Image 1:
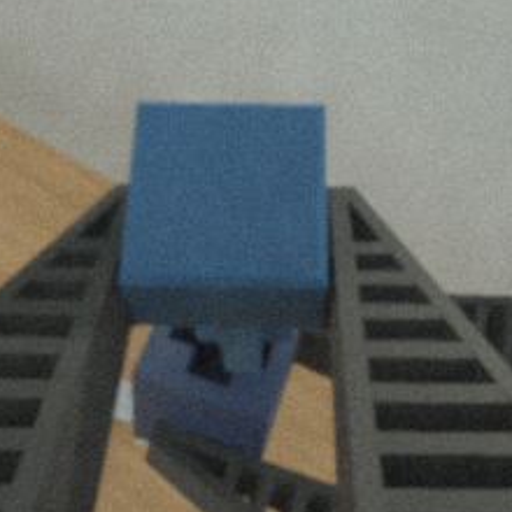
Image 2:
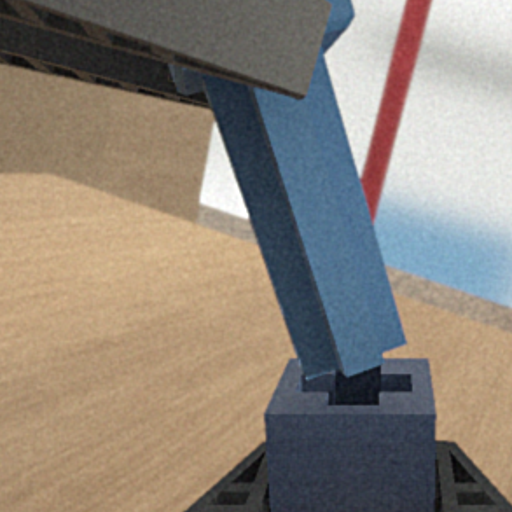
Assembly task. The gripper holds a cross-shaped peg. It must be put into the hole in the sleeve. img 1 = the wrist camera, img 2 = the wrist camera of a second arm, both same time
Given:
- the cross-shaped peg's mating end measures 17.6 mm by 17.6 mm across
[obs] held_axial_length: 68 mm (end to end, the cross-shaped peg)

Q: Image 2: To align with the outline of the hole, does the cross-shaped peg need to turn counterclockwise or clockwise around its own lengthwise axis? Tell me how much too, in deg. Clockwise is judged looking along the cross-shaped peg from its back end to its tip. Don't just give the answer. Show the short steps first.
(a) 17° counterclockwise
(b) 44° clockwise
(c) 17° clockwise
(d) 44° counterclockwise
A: Across its tip, its midline runs from (304, 375) to (402, 340)
Matched to the hole, that would run from (303, 371) to (404, 344)
So it's rolled about 17° counterclockwise
Final answer: c
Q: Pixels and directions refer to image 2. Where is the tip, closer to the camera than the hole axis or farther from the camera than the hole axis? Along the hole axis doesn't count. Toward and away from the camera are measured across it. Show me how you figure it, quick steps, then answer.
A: Image 2: tip at (353, 357), hole at (355, 383)
Image 1: tip at (245, 324), hole at (223, 334)
Let g be the gap along the axis, d the offset away from image 2's camera, and s the offset to the right in image 2
s ≈ -0.1 mm
In image 2 it looks 4.2 mm out along the axis: 0.93 g + 0.36 d = 4.2
In image 1 it looks 3.9 mm across the axis (right is positive): -0.98 d + 0.17 s = 3.9
Solving: g = 6.1 mm, d = -4.0 mm
Final answer: Closer
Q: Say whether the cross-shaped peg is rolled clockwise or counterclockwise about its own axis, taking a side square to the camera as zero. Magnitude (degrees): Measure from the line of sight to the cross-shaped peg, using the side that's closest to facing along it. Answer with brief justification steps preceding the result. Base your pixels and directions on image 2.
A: Across its tip, its midline runs from (304, 375) to (402, 340)
Square to the camera, that would run from (303, 373) to (403, 342)
So it's rolled about 8° counterclockwise
Final answer: Counterclockwise, 8°
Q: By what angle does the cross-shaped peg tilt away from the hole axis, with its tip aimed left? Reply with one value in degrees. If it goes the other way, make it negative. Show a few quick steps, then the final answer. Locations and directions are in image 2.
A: Tip at (353, 357)
30 mm back along its center line: (297, 178)
If it were straight, that would be at (349, 171)
The difference has a component of 53.0 px left
At about 6.56 px/mm, that's 53.0 / 6.56 = 8.1 mm
Its back end leans asin(8.1 / 30) = 16° that way, so its tip points right
Final answer: -16
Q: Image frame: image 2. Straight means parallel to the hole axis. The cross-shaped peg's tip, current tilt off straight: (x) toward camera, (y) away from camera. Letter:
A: x
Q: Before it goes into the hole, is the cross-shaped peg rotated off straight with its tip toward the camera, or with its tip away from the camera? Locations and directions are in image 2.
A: It's rotated with its tip toward the camera.
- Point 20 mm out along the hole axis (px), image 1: (229, 279)
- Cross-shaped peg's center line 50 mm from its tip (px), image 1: (233, 235)
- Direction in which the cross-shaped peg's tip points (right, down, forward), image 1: [-0.01, 0.47, 0.88]
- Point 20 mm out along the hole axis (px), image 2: (352, 270)
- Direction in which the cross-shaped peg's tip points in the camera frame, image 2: [0.27, 0.91, 0.31]
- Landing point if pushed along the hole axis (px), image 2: (354, 391)
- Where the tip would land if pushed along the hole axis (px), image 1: (243, 339)
